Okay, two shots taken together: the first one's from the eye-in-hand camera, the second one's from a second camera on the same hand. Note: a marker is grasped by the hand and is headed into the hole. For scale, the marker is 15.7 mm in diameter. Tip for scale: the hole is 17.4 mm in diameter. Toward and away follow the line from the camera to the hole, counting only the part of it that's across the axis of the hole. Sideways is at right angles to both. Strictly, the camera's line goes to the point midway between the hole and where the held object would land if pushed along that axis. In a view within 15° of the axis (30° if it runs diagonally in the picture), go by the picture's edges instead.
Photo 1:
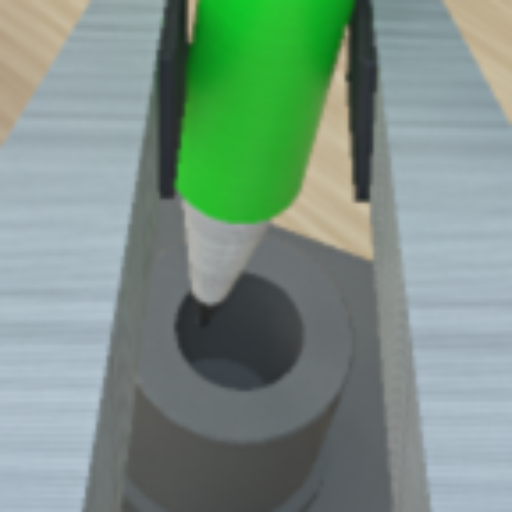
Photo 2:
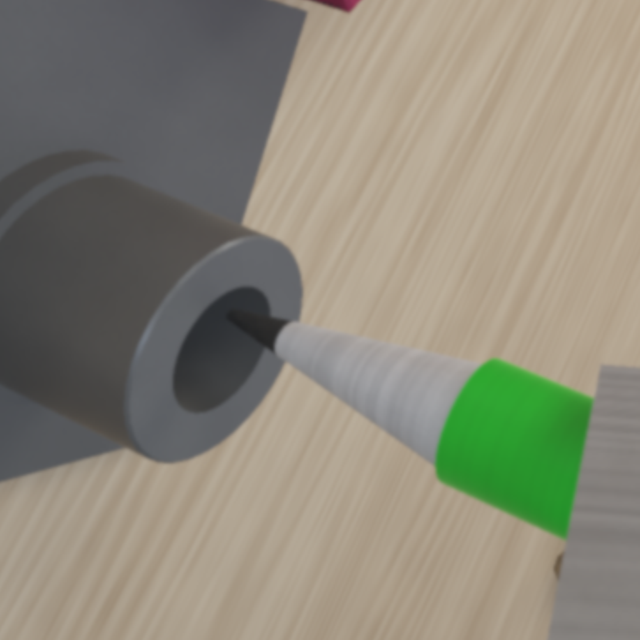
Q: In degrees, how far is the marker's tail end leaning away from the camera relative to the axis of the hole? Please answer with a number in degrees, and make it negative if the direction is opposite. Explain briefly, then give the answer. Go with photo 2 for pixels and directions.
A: If it were straight, the marker would be seen about 56° from end-on
It's seen about 56° from end-on
Its tail end leans 56 - 56 = 0°
=> 0
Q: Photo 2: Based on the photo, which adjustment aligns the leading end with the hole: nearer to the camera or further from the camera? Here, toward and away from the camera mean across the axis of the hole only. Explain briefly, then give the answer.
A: Photo 2: leading end at [231, 314], hole at [224, 349]
Photo 1: leading end at [202, 322], hole at [239, 329]
Let g be the gap along the axis, d the offset away from photo 2's camera, and s the offset downward in photo 2
s ≈ -4.3 mm
In photo 2 it looks -1.4 mm out along the axis: 0.83 g + 0.55 d + 0.01 s = -1.4
In photo 1 it looks -0.4 mm out along the axis: 0.49 g + 0.78 d - 0.39 s = -0.4
Solving: g = 0.2 mm, d = -2.8 mm
=> Further
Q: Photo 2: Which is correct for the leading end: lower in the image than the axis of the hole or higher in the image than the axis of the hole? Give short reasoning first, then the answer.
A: Leading end at [231, 314], hole at [224, 349]
Gap along the axis ≈ 0.1 mm
Pushed straight in, it lands at [230, 314]
Its miss has a component of 34.7 px toward the top of the picture
Scale that way ≈ 8.12 px/mm
Offset = 34.7 / 8.12 = 4.3 mm
=> Higher
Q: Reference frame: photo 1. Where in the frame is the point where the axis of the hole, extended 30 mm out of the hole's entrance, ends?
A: [272, 205]
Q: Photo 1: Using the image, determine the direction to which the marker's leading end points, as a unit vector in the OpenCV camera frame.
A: [-0.14, 0.69, 0.71]
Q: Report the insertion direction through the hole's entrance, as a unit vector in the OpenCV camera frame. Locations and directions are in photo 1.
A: [-0.14, 0.69, 0.71]
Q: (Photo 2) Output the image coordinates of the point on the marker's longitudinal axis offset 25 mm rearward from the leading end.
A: [392, 385]
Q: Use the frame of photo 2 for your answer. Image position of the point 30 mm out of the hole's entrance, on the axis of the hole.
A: [417, 436]
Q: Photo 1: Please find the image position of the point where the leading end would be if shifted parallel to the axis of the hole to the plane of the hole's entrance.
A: [202, 322]
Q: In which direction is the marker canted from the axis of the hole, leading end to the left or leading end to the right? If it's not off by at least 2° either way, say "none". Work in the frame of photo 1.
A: none
